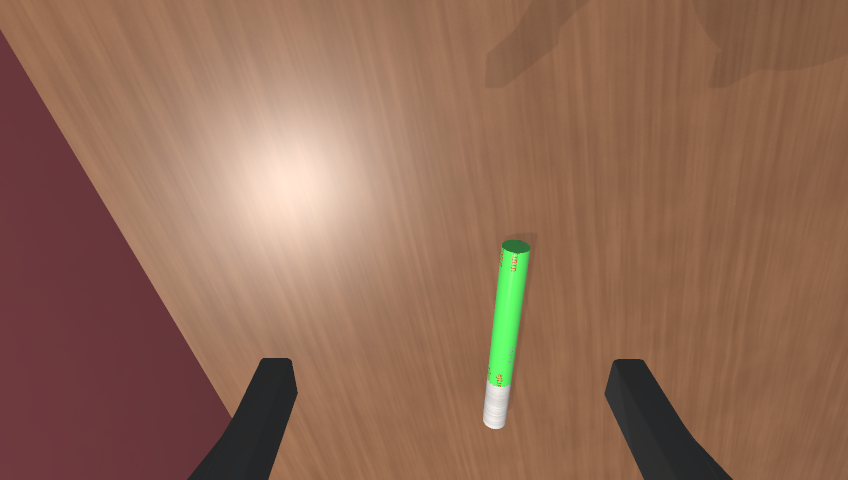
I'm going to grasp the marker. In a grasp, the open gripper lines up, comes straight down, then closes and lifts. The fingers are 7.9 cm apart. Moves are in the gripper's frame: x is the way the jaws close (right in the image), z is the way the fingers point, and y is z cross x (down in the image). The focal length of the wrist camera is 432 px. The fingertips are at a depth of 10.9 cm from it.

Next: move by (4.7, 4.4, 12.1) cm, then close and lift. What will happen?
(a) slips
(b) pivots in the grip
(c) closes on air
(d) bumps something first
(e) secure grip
c
